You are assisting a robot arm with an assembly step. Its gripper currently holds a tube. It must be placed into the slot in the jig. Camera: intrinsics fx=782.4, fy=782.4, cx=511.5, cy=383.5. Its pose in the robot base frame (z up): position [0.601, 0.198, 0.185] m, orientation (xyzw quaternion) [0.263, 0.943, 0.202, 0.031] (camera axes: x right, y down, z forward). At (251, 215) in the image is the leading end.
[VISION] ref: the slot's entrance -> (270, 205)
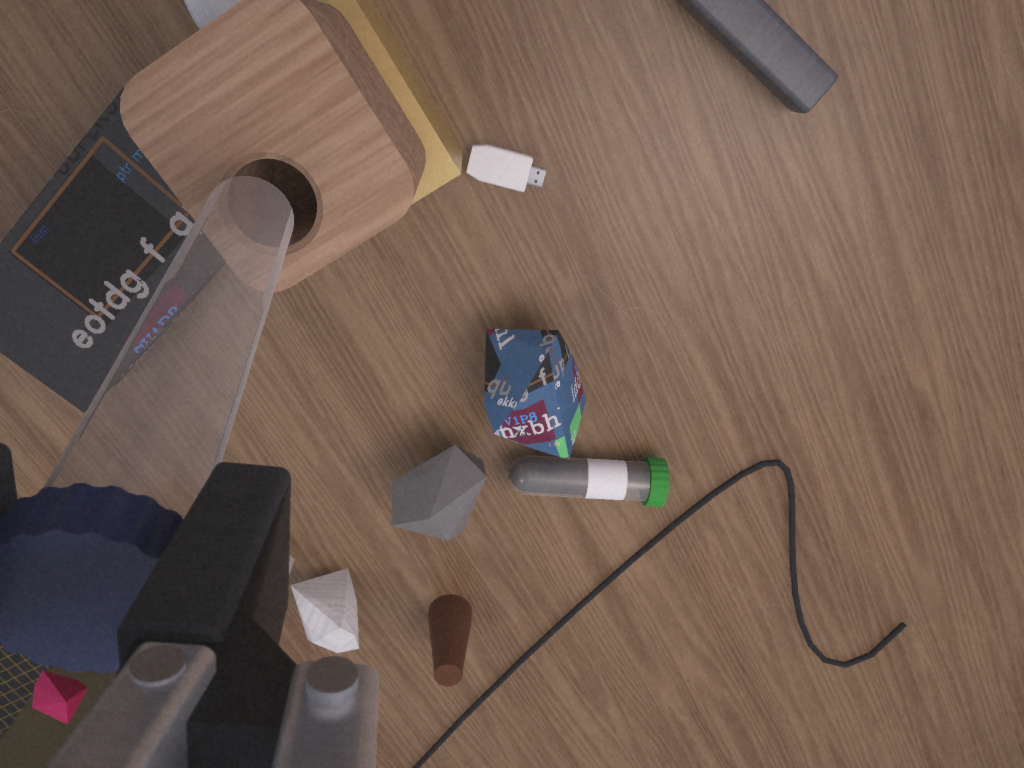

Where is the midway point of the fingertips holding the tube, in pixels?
(120, 529)
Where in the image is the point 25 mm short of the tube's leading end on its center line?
(233, 257)
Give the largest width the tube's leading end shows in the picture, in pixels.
81
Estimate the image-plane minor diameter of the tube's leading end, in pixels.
68
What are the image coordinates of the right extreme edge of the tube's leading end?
(289, 213)
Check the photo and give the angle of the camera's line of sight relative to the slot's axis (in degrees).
17
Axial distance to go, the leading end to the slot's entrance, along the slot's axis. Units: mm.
13.7 mm
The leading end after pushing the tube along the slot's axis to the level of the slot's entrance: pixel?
(264, 204)
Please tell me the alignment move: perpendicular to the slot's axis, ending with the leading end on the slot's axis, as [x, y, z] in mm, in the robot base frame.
[-1.3, 0.9, 0.0]
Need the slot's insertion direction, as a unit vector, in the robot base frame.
[0.00, 0.00, -1.00]
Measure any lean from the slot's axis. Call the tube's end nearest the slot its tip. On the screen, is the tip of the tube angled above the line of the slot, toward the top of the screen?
Yes
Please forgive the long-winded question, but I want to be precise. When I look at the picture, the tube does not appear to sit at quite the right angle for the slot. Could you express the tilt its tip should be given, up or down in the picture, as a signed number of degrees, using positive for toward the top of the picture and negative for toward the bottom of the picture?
-11°
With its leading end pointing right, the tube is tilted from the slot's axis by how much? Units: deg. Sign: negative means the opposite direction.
-3
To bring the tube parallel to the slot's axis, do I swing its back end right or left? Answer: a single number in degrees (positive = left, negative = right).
3
